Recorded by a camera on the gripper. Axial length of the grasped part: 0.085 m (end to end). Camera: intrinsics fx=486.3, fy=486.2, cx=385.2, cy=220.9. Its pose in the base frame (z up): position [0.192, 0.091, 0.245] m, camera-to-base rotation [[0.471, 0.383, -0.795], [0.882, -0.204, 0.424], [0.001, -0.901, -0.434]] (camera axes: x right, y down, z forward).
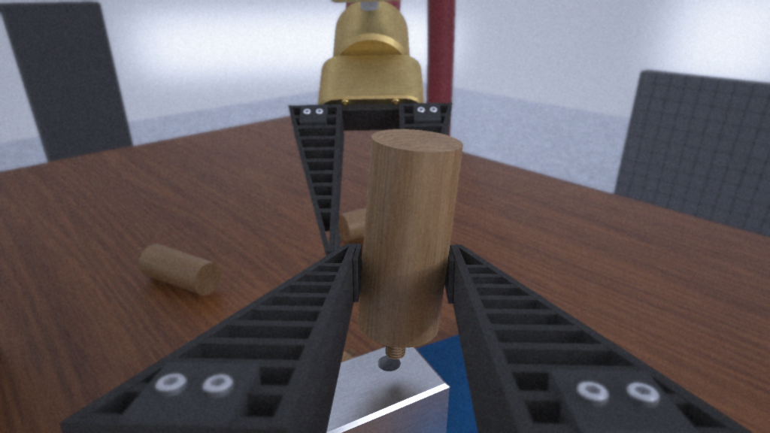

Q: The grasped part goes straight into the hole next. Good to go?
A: No. Swing the grasped part's tail end 4° left and 3° closer to the camera, pivoting on its leading end. Move the grasped part 0.2 cm left and 0.5 cm farther from the camera. Then guide it straight in.

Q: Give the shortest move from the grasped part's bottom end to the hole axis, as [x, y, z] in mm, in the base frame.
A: [-5.4, 0.3, 0.0]

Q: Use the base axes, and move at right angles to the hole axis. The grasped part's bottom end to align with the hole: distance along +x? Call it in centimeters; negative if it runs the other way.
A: -0.5

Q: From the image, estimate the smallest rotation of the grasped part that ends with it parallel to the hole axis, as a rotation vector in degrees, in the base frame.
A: [5, 0, 0]

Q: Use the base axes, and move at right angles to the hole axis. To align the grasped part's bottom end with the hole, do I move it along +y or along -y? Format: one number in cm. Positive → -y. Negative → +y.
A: 0.0

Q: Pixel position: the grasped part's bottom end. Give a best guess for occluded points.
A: [395, 353]

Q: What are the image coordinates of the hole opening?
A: [389, 363]

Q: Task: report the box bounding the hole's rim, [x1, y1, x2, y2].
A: [377, 355, 400, 371]

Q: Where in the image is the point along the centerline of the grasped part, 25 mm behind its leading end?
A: [400, 298]

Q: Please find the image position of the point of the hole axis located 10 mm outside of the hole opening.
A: [389, 343]

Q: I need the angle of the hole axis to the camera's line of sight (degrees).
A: 48

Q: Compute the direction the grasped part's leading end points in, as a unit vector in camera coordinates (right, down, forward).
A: [-0.08, 0.92, 0.39]

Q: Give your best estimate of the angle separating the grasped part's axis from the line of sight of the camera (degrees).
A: 52

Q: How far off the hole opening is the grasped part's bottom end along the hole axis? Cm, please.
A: 0.9 cm

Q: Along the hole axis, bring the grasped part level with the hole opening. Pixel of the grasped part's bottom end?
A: [394, 371]

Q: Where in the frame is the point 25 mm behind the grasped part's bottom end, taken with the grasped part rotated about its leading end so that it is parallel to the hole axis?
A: [395, 299]
